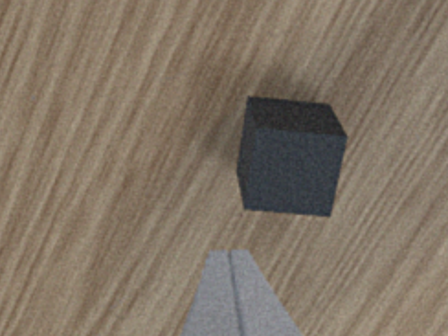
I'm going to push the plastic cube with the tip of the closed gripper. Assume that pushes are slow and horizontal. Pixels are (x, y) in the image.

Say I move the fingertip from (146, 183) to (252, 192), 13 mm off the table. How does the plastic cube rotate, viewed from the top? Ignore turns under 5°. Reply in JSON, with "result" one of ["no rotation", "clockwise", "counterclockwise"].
{"result": "counterclockwise"}
